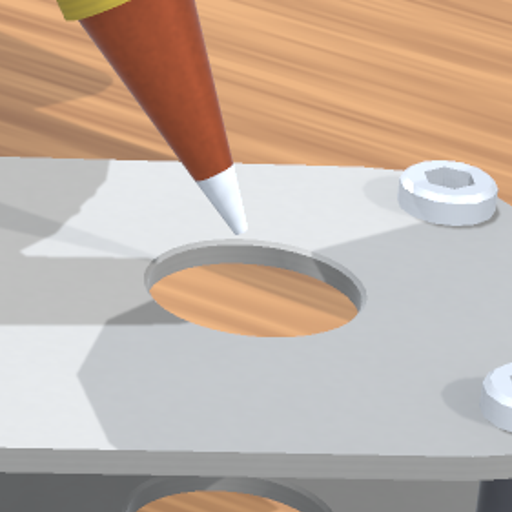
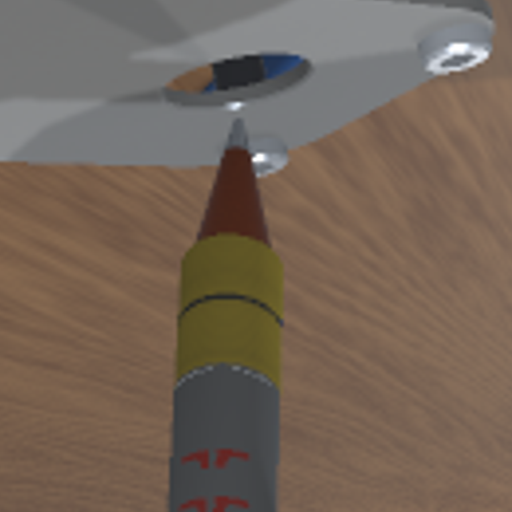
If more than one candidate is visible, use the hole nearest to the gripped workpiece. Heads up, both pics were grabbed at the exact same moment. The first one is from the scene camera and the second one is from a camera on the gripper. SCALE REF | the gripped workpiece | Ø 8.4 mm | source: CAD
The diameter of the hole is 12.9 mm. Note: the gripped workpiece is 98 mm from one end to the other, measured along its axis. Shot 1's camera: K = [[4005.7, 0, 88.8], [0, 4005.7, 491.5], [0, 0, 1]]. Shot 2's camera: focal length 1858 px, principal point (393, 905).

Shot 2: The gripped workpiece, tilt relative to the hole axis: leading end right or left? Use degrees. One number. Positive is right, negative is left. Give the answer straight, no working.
10
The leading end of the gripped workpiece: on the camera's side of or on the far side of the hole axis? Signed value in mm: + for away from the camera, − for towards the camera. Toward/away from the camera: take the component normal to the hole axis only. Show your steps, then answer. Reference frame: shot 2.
Shot 2: leading end at (238, 121), hole at (237, 83)
Shot 1: leading end at (241, 231), hole at (255, 287)
Let g be the gap along the axis, d the offset away from shot 2's camera, and s the offset to the right in shot 2
s ≈ -0.5 mm
In shot 2 it looks 2.9 mm out along the axis: 0.96 g + 0.29 d = 2.9
In shot 1 it looks -1.2 mm across the axis (right is positive): 0.78 d + 0.63 s = -1.2
Solving: g = 3.4 mm, d = -1.1 mm
Answer: -1.1
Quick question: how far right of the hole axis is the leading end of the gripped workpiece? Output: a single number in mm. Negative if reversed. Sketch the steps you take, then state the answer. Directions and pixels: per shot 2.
Leading end at (238, 121), hole at (237, 83)
Gap along the axis ≈ 3.4 mm
Pushed straight in, it lands at (230, 80)
Its miss has a component of 5.9 px left
Scale that way ≈ 11.8 px/mm
Offset = 5.9 / 11.8 = 0.5 mm
Answer: -0.5
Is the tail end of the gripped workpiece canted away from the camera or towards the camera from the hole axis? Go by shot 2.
Towards
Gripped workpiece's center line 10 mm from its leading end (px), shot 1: (171, 80)
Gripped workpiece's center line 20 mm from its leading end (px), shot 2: (230, 311)
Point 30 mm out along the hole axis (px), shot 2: (308, 438)
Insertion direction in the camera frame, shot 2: [-0.19, -0.97, -0.13]
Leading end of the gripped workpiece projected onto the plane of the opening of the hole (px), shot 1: (236, 282)
